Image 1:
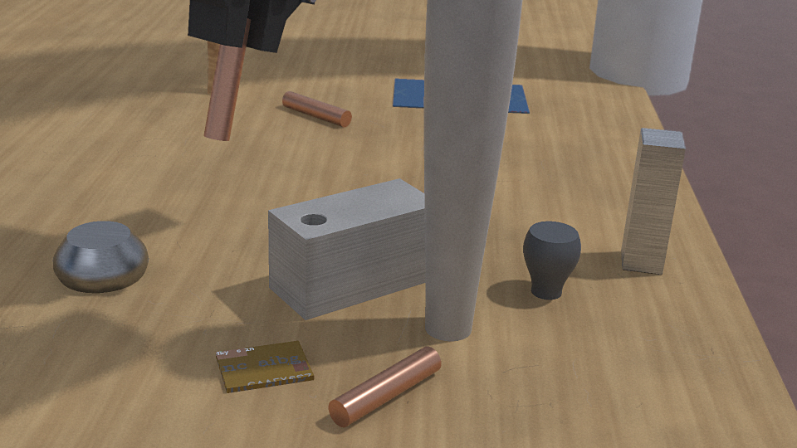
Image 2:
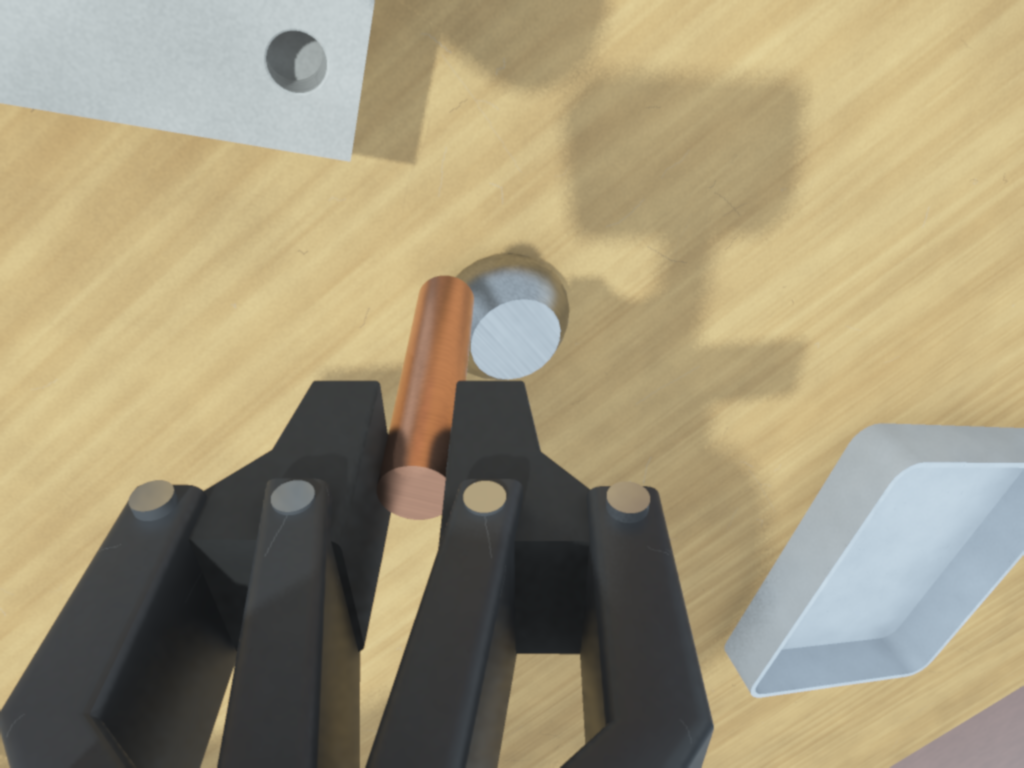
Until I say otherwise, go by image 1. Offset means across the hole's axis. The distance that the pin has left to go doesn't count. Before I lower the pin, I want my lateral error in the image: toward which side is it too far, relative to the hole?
The left.

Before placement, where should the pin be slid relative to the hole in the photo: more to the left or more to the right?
It should be slid more to the right.

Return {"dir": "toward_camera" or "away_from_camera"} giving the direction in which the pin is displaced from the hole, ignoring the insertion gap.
{"dir": "away_from_camera"}

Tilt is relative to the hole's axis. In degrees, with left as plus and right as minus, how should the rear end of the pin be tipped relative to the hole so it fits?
+11°

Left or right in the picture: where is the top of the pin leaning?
Right

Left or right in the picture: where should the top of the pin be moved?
Left

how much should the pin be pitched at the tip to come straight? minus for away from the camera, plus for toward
-14°

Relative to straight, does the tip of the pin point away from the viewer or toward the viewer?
toward
